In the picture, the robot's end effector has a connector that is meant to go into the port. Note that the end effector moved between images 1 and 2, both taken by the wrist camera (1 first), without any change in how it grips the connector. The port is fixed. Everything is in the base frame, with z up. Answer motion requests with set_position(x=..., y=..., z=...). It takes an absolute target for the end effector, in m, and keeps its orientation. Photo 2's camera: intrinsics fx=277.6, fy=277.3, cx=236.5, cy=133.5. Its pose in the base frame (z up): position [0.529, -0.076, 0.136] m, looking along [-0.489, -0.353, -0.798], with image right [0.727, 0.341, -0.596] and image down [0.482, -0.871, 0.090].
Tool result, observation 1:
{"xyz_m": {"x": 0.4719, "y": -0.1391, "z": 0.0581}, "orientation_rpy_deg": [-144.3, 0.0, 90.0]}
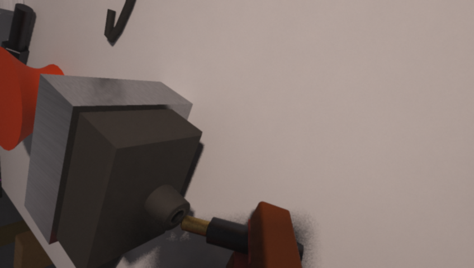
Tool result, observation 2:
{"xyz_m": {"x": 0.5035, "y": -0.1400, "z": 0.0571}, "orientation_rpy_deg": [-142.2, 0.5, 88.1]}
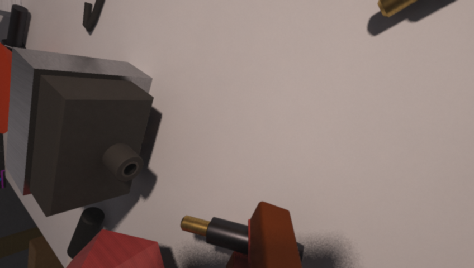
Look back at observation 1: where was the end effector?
{"x": 0.4719, "y": -0.1391, "z": 0.0581}
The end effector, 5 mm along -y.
set_position(x=0.5035, y=-0.1450, z=0.0571)
